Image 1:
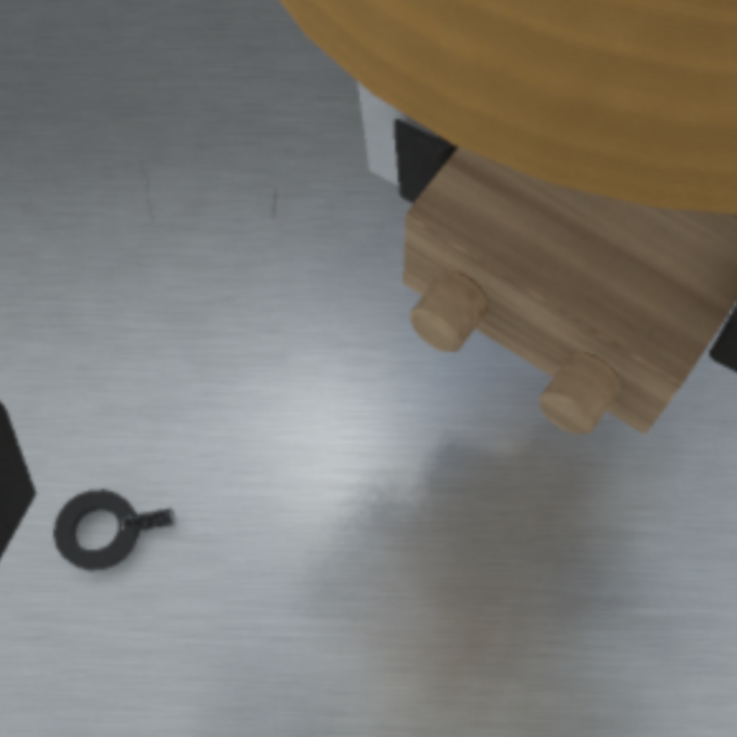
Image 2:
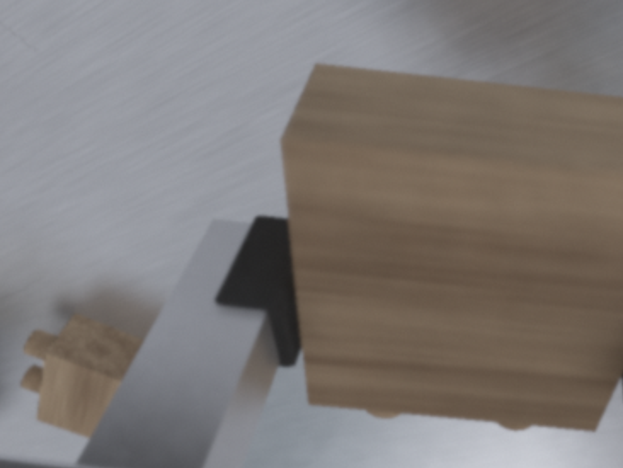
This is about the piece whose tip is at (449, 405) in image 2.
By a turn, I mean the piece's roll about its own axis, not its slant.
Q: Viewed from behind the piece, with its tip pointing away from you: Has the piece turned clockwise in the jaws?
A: No
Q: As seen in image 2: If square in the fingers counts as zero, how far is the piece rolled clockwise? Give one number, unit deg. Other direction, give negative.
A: -3
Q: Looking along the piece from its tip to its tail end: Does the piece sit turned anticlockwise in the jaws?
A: No
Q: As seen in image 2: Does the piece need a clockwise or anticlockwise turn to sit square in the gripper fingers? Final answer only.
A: Clockwise
